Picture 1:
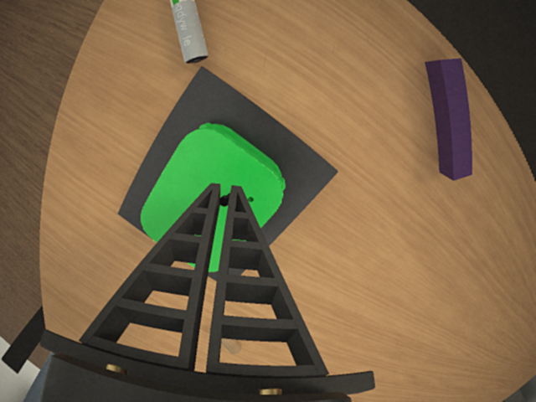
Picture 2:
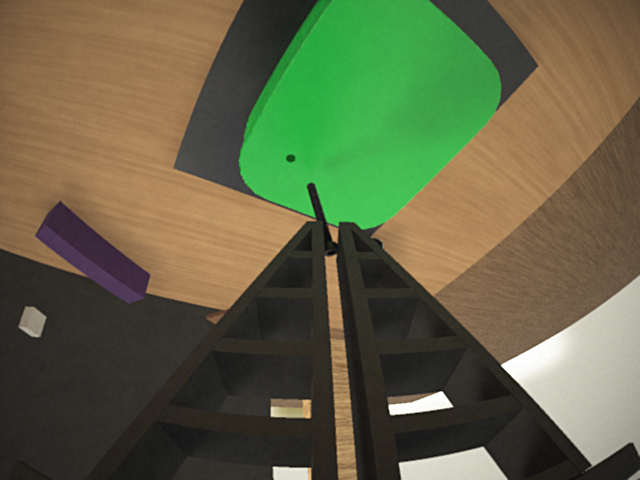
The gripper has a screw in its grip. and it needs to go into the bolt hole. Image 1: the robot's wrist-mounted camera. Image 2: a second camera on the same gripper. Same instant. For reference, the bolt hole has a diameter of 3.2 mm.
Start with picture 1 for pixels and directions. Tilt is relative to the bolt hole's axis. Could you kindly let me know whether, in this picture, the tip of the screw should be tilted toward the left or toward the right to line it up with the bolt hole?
The tip should be tilted toward the left.

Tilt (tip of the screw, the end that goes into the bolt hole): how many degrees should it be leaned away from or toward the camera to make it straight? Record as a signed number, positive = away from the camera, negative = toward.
-5°

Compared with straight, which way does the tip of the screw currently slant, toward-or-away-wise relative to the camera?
Away from the camera

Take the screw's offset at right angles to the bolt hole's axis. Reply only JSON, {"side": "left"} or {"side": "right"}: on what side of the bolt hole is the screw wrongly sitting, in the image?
{"side": "left"}

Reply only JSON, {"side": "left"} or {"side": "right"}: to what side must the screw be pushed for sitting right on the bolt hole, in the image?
{"side": "right"}

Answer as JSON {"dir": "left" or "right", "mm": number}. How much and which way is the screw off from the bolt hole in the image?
{"dir": "left", "mm": 7.2}

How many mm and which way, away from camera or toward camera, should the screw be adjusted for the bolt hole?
6.5 mm away from the camera.

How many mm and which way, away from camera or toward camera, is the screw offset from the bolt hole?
6.5 mm toward the camera.

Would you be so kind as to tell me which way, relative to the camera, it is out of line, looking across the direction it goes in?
Toward the camera
